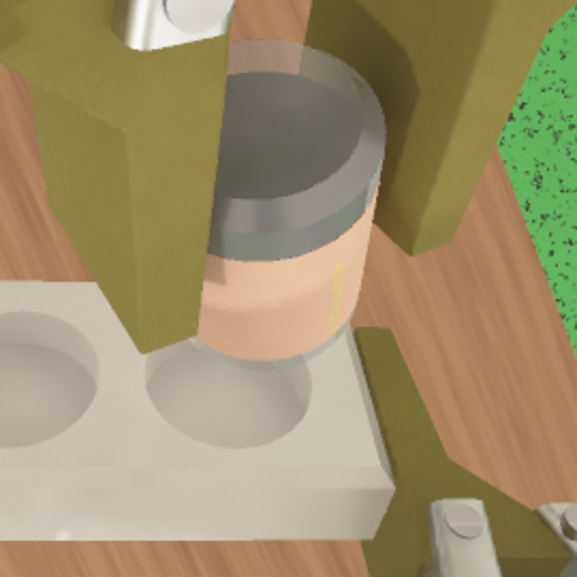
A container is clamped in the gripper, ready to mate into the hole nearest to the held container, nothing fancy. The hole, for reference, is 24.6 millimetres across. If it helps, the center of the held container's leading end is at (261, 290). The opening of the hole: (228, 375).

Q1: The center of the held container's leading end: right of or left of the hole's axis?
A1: Right

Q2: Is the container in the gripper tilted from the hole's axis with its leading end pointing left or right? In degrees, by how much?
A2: Right, 6 deg

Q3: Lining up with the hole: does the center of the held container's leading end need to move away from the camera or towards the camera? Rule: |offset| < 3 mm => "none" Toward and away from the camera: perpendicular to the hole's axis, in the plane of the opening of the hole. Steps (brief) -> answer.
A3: Leading end at (261, 290), hole at (228, 375)
Gap along the axis ≈ 24.2 mm
Pushed straight in, it lands at (238, 410)
Its miss has a component of 31.7 px towards the camera
Scale that way ≈ 5.6 px/mm
Offset = 31.7 / 5.6 = 5.7 mm
=> Away

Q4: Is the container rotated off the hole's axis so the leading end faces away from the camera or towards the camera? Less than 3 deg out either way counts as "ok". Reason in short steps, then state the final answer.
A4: If it were straight, the container would be seen about 45° from end-on
It's seen about 29° from end-on
Its tail end leans 45 - 29 = 16° towards the camera, so its leading end points away from the camera
=> Away

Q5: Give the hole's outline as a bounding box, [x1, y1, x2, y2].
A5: [144, 313, 312, 447]

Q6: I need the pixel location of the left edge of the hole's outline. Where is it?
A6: (146, 359)

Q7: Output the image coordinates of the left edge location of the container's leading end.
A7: (186, 280)

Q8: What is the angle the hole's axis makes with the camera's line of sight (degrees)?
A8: 39 deg

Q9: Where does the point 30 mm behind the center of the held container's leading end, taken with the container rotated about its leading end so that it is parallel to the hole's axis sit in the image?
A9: (302, 73)
